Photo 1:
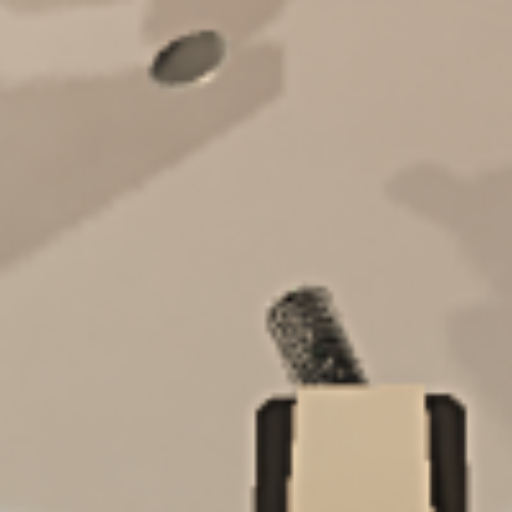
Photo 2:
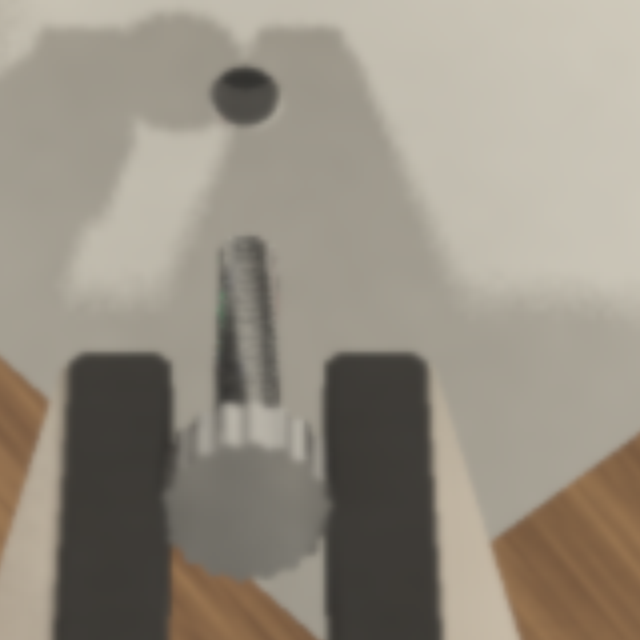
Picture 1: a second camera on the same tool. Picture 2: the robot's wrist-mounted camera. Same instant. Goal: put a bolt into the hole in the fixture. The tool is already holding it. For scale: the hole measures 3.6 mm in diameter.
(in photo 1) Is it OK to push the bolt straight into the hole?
Yes. It's lined up and straight, so slide it straight in.
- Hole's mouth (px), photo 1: (190, 62)
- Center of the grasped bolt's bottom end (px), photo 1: (296, 305)
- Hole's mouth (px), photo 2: (245, 98)
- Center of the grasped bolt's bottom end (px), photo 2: (246, 257)
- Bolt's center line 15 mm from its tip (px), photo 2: (246, 483)
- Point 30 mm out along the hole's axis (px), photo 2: (246, 511)
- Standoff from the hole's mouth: 13.2 mm
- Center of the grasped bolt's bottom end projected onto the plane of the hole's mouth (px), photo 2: (246, 100)
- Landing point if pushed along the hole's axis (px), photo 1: (189, 63)
